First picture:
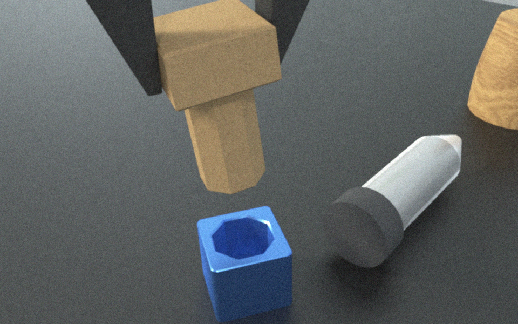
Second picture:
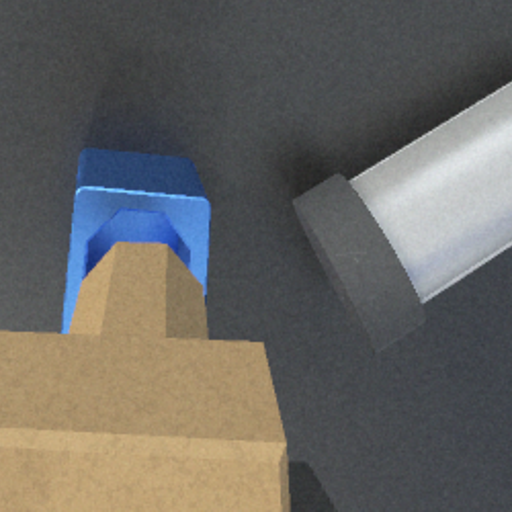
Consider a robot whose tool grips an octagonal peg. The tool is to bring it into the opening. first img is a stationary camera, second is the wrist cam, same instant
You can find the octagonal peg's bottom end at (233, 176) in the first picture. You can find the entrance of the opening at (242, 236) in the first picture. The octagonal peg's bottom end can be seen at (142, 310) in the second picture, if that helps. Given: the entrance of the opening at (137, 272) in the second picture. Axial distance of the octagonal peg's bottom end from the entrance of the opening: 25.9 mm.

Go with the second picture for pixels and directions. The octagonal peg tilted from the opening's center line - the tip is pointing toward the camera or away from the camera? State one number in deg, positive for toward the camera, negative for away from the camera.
-1
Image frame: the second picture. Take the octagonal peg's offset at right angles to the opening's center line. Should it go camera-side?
No.
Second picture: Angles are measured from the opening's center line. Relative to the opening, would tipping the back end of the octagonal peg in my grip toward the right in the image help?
Yes
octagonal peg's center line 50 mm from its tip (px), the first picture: (209, 53)
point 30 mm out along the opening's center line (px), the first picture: (238, 173)
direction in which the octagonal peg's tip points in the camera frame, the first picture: [0.13, 0.81, 0.57]
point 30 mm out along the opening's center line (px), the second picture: (146, 358)
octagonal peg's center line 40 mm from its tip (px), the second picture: (129, 487)
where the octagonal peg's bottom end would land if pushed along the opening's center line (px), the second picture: (135, 245)
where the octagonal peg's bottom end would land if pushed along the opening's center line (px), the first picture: (237, 228)
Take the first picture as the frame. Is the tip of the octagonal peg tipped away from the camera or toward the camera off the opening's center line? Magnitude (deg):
away, 1°
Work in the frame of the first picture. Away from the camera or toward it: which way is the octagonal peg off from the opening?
away
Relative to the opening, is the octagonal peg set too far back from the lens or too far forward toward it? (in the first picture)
Too far back from the lens, 4.9 mm.
